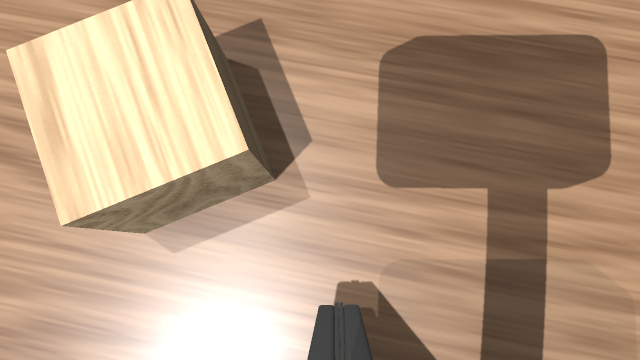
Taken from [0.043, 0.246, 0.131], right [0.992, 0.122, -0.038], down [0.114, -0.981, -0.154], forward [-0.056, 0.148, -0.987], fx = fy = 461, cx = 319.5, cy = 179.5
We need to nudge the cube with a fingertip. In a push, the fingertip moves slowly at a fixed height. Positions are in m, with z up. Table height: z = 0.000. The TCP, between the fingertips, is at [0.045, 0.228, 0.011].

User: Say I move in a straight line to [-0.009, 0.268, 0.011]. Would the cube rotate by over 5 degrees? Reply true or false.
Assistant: true

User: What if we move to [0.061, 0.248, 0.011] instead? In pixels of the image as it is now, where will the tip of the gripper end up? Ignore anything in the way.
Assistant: [407, 255]

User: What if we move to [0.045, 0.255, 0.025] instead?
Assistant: [352, 217]
